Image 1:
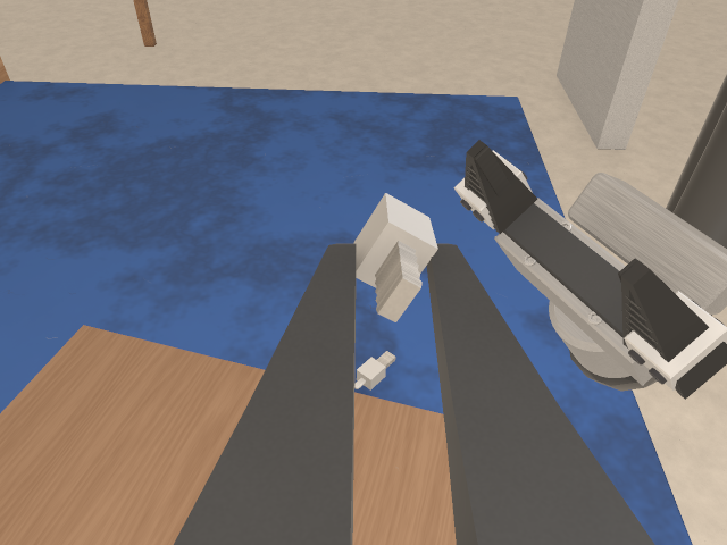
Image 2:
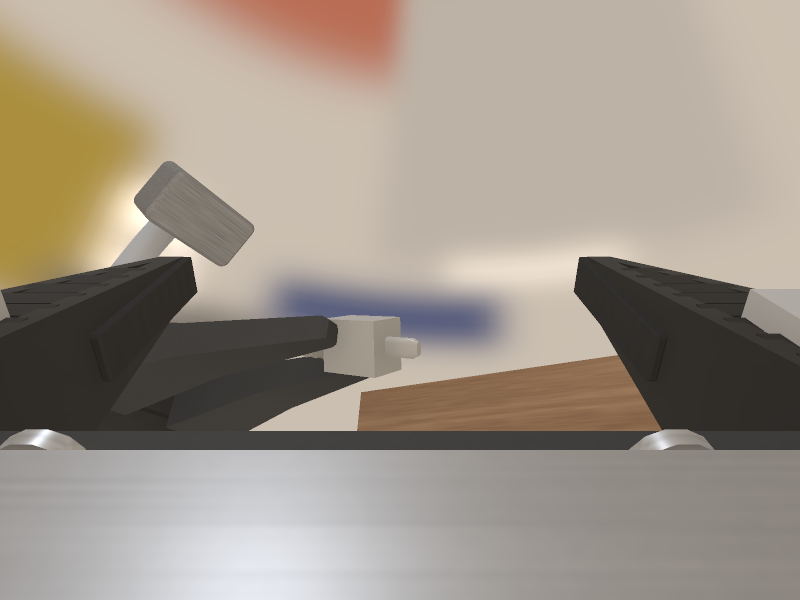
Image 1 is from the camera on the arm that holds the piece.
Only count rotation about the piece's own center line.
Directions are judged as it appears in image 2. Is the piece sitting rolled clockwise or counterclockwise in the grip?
Counterclockwise
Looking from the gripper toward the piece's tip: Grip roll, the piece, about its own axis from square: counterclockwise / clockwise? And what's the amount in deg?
30 deg clockwise
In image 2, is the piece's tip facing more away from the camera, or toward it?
Toward
